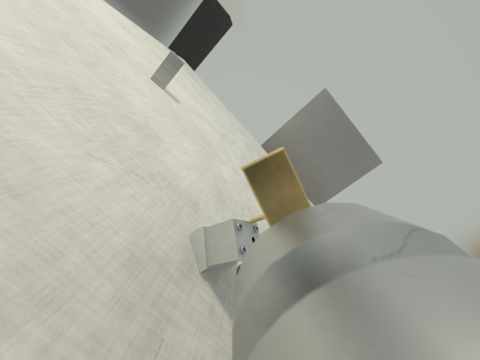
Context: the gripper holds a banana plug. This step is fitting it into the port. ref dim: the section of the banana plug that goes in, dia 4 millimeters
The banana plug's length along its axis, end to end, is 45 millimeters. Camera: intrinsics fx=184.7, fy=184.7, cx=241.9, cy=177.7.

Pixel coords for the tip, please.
(250, 221)
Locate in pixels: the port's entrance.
(253, 239)
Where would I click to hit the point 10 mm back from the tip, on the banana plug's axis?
(261, 217)
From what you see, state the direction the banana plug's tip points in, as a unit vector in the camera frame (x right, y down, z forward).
[-0.81, 0.39, 0.44]
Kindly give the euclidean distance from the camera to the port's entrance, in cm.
14.8 cm
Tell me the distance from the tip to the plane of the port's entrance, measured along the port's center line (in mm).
0
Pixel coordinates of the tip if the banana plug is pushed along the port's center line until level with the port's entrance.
(250, 221)
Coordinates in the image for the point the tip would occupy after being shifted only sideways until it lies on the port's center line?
(253, 239)
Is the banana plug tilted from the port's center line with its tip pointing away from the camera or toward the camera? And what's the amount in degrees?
Unclear from this view: somewhere between 9° toward and 23° away. I'd look again from closer, or from another side.
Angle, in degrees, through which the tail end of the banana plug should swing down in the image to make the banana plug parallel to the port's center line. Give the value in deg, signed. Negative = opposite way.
+2
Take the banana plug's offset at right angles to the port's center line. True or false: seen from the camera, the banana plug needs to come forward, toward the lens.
True
